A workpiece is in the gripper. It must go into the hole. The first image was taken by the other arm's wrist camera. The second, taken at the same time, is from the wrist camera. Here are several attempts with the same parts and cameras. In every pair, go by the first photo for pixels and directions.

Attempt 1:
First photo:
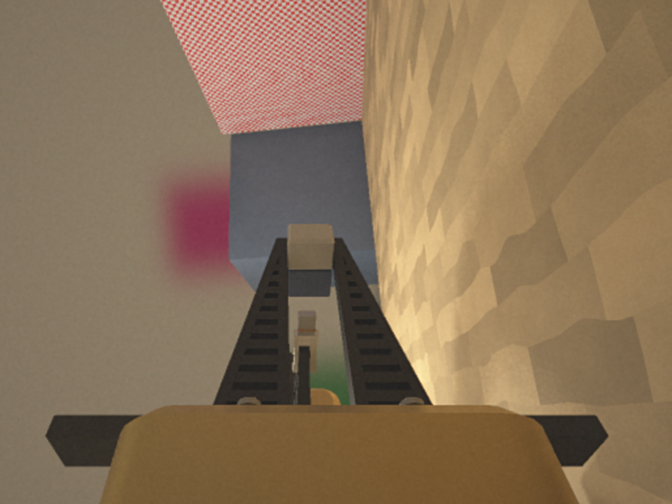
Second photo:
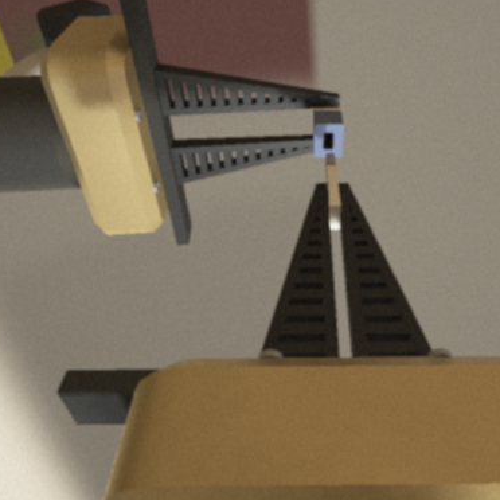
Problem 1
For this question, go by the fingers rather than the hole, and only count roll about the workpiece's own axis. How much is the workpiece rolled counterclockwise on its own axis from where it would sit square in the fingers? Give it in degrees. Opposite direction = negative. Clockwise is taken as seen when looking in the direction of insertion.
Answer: 0
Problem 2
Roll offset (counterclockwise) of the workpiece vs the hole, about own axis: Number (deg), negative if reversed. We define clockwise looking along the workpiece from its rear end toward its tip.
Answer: 0
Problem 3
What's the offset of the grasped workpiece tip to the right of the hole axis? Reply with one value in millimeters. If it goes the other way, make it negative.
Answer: 0.0
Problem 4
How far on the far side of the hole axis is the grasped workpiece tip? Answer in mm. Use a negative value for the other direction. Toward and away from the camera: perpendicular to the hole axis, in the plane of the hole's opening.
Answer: 0.0
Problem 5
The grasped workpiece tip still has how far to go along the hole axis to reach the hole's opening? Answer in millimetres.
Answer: 13.9 mm

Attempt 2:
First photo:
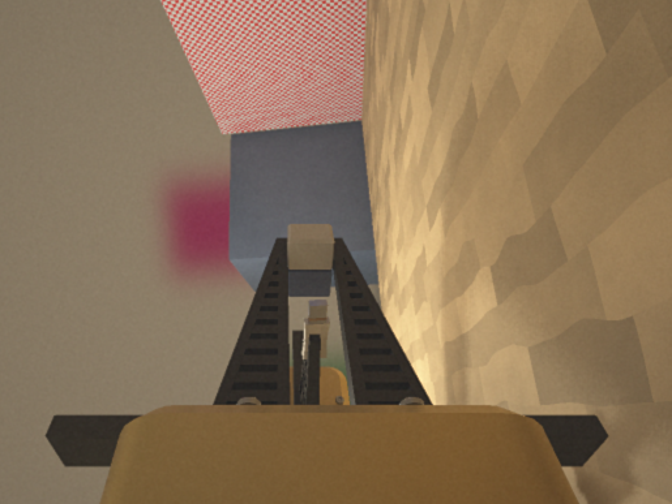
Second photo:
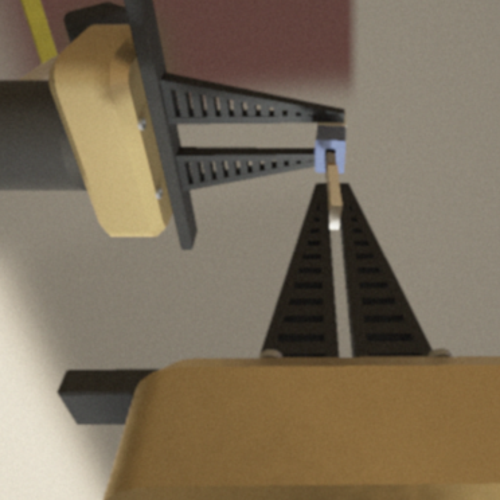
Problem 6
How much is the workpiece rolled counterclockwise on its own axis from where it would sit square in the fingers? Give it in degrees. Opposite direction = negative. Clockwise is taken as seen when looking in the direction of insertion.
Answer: -5
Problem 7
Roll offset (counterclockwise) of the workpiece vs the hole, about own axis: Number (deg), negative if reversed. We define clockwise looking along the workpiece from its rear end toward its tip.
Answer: -5
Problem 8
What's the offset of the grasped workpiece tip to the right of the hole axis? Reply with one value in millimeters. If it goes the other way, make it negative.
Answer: 4.2
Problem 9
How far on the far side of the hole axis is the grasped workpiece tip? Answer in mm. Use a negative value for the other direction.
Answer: 0.6
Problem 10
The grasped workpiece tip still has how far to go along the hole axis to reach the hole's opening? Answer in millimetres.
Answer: 8.5 mm

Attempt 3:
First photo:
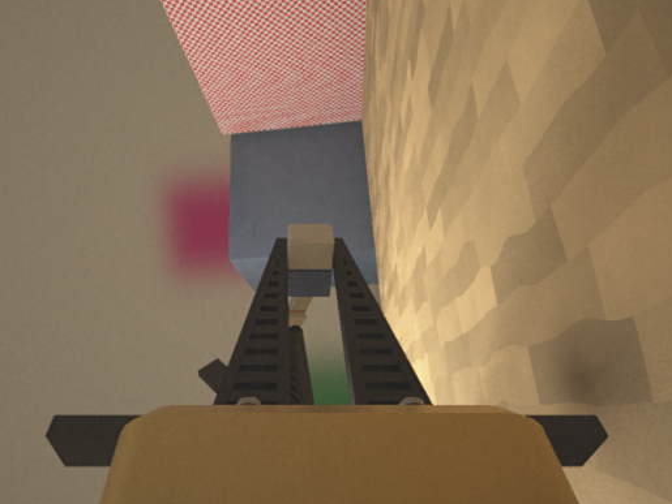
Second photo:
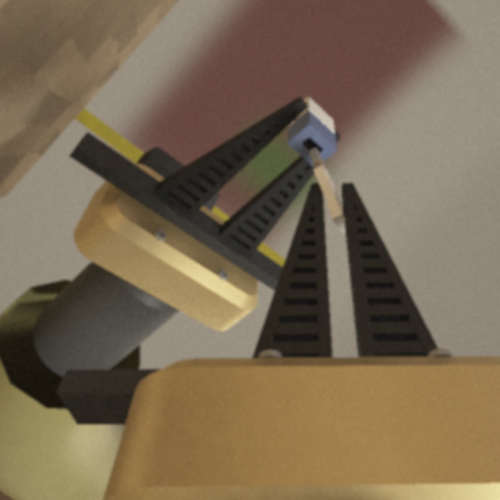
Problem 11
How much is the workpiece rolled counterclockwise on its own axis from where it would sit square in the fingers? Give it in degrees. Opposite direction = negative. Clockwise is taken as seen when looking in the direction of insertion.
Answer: 24
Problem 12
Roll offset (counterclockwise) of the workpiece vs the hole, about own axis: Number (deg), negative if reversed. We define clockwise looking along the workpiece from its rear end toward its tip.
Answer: -18
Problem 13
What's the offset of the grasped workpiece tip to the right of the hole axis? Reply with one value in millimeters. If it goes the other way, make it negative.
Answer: -1.5
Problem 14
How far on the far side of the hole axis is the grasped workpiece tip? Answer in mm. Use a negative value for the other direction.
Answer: -0.2
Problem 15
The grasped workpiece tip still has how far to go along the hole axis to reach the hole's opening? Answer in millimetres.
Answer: 3.9 mm

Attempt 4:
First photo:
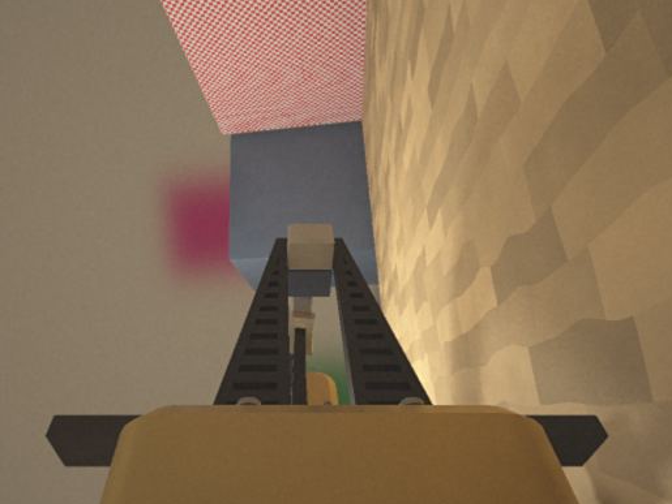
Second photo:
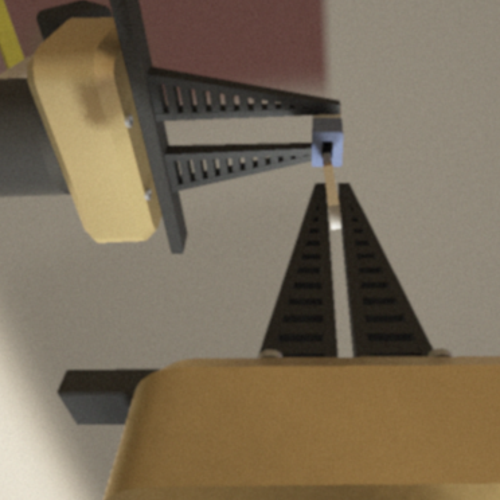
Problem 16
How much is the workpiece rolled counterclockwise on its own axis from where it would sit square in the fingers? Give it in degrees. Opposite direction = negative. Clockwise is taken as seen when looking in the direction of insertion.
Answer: 8
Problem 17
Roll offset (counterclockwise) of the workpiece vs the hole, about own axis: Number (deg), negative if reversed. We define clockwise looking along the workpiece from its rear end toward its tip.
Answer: 8
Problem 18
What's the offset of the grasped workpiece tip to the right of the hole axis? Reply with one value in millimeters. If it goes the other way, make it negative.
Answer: -1.9
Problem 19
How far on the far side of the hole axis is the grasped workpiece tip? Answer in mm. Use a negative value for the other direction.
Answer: -0.2
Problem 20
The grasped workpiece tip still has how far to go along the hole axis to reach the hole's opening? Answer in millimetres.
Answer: 4.7 mm
